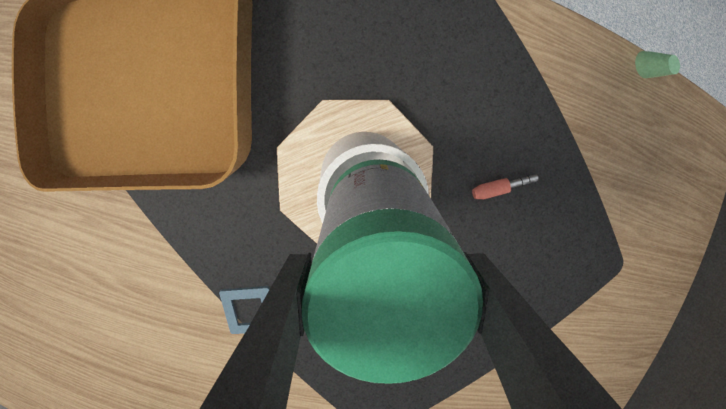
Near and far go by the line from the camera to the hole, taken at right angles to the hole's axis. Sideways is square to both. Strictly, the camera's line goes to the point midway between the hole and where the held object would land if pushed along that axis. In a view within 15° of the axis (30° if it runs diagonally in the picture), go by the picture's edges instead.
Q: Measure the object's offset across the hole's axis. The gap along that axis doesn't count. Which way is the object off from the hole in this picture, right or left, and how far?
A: Right, 0.9 mm

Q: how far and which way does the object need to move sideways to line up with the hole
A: 0.9 mm left

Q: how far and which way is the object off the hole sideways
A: 0.9 mm right

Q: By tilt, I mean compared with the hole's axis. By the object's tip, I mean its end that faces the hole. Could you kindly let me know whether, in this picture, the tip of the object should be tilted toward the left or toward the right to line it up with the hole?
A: The tip should be tilted toward the left.

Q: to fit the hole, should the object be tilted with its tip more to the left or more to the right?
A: left
